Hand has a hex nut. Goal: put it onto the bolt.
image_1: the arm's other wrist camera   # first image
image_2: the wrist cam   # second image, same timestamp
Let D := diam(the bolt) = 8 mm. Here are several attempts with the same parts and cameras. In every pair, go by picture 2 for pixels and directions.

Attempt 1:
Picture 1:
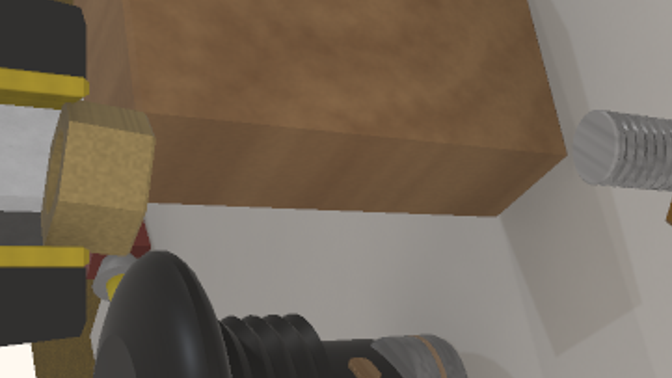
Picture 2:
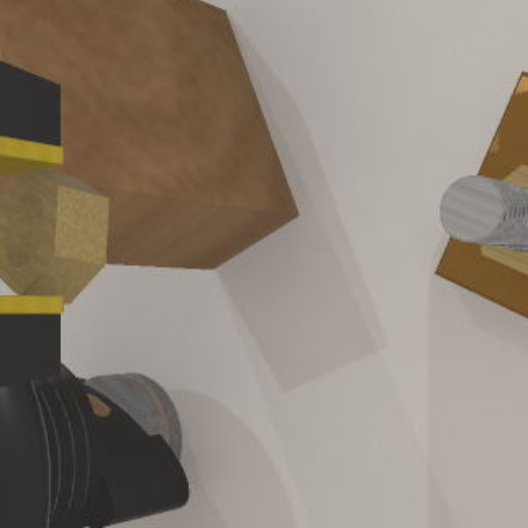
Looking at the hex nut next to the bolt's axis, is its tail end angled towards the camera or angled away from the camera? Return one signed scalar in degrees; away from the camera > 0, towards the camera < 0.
5
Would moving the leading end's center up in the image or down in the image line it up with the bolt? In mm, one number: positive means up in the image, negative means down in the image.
9.3
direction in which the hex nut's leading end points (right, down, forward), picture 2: [0.73, 0.12, 0.68]
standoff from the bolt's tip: 32.1 mm

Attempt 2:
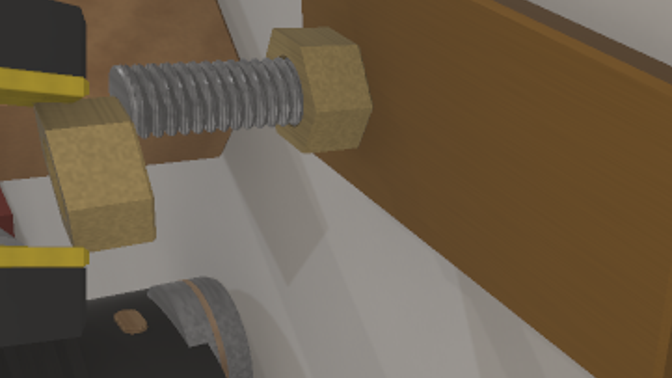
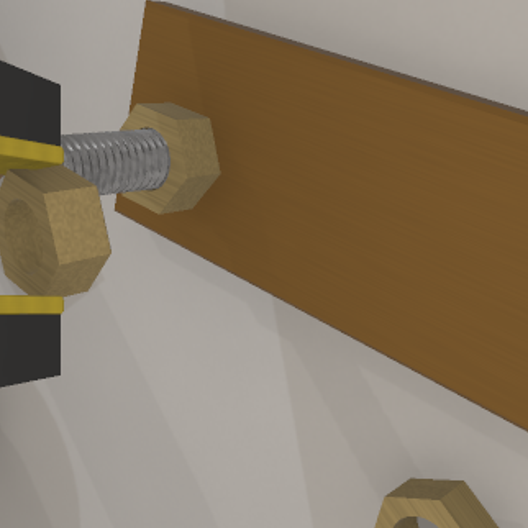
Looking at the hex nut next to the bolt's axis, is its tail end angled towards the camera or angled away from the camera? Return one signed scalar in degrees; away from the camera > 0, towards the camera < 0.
7
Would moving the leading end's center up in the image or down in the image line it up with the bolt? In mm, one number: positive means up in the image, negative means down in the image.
7.0
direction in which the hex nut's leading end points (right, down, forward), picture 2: [0.75, -0.22, 0.62]
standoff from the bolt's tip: 1.1 mm

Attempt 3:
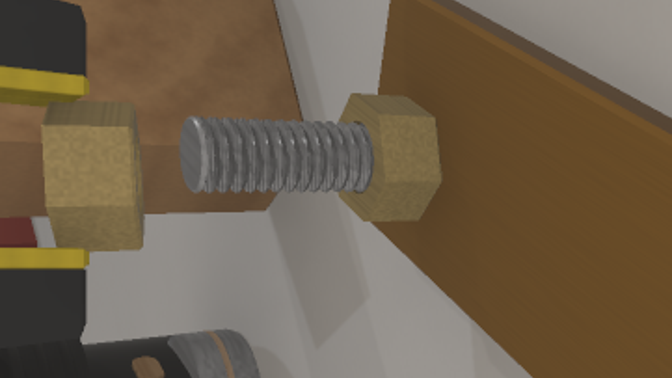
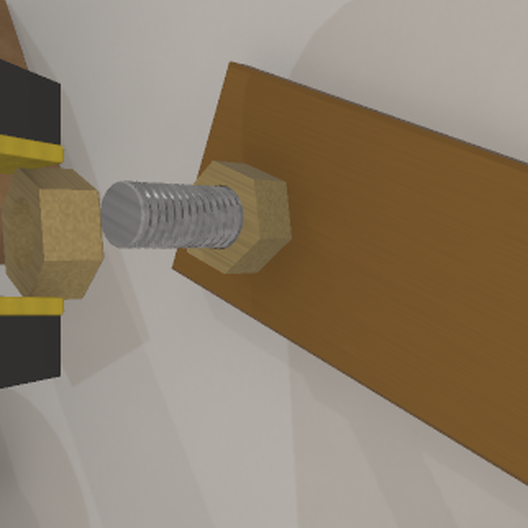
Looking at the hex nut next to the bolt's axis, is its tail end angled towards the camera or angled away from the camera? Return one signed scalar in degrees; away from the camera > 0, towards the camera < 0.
15
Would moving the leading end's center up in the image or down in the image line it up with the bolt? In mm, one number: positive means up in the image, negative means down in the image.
2.2
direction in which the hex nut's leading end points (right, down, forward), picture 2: [0.86, -0.05, 0.52]
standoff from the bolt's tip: 4.0 mm
